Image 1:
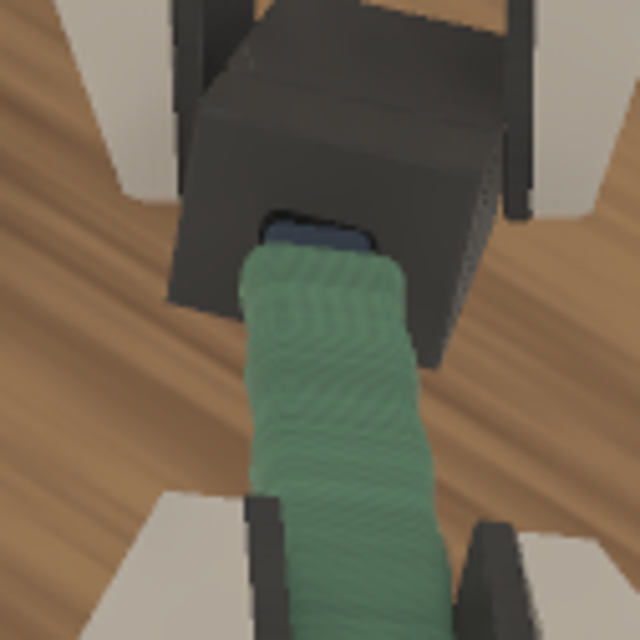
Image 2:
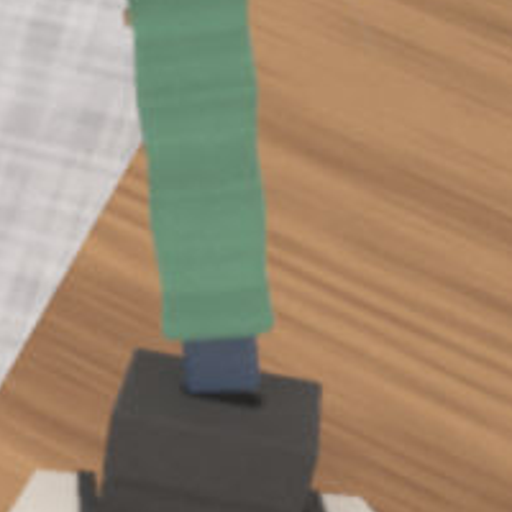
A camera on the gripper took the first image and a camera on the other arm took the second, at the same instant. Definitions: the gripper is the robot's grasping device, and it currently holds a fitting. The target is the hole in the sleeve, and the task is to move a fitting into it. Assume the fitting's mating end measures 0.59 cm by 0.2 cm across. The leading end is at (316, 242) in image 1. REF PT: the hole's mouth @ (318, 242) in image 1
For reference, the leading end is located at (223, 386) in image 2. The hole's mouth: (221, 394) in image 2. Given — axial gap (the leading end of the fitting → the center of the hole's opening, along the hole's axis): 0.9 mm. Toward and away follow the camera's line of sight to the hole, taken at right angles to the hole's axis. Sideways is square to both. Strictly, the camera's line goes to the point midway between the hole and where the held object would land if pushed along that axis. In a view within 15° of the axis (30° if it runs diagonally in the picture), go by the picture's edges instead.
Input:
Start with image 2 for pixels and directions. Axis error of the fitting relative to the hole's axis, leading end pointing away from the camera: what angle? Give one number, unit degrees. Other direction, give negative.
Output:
-3.7
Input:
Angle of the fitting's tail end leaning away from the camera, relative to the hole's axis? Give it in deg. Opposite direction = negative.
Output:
3.7
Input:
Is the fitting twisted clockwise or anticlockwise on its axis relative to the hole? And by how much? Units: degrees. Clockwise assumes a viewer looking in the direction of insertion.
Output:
0.0°
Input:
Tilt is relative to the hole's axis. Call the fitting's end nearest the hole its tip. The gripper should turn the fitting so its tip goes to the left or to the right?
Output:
So the tip goes to the left.
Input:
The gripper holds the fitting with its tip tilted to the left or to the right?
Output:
The tip is tilted to the right.
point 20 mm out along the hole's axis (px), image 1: (235, 396)
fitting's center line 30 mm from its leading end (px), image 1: (351, 561)
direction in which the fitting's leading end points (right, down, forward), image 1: [0.02, -0.58, 0.81]
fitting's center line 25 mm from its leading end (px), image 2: (193, 56)
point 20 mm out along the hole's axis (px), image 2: (272, 147)
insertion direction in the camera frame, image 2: [-0.12, 0.83, 0.54]
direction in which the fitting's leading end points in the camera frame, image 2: [0.14, 0.89, 0.44]
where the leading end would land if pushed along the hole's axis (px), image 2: (221, 396)
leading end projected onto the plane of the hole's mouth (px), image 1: (319, 236)
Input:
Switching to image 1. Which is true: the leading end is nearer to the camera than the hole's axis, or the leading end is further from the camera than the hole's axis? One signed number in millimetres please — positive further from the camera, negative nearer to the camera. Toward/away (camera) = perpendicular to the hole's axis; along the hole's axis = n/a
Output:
-0.4
